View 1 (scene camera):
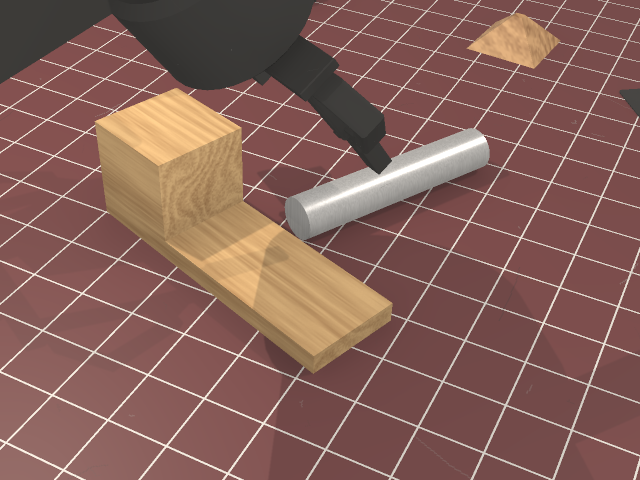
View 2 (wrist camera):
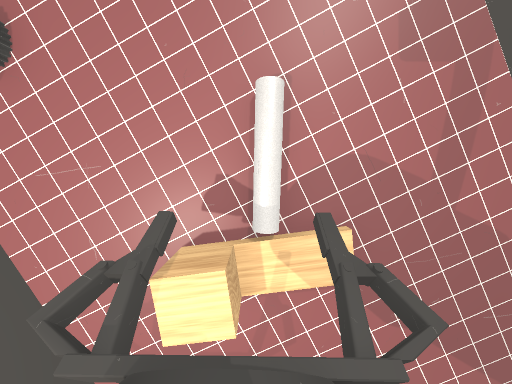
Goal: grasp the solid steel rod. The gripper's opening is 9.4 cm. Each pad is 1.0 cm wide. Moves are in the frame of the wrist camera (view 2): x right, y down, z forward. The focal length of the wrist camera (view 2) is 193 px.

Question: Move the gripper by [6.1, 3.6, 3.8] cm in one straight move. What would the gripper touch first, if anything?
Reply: The stepped block

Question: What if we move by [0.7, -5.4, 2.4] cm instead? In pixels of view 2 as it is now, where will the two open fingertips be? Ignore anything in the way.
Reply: [196, 145] and [313, 145]

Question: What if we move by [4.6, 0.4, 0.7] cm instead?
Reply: [243, 220] and [374, 221]

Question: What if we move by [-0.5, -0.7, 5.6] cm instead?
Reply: [194, 201] and [291, 201]

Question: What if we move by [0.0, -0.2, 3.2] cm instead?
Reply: [191, 208] and [302, 209]

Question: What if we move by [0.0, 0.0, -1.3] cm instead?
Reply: [166, 218] and [320, 219]

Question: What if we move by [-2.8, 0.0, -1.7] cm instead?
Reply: [115, 219] and [275, 221]

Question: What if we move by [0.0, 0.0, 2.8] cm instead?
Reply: [189, 211] and [303, 212]
